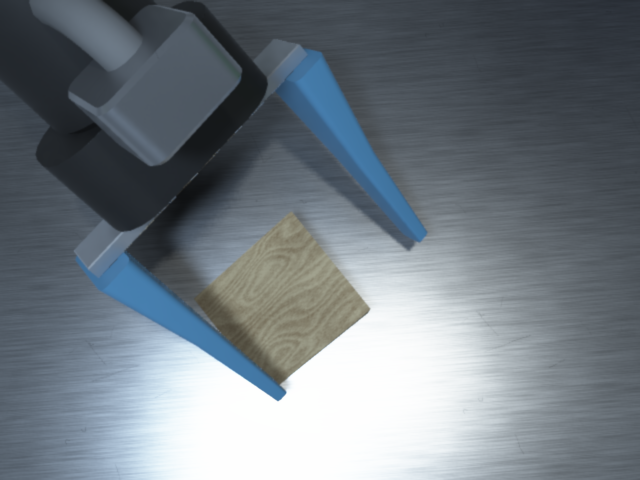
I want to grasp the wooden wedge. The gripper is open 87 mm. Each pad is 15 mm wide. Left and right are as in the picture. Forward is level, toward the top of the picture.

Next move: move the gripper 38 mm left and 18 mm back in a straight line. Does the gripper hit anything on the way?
Yes.
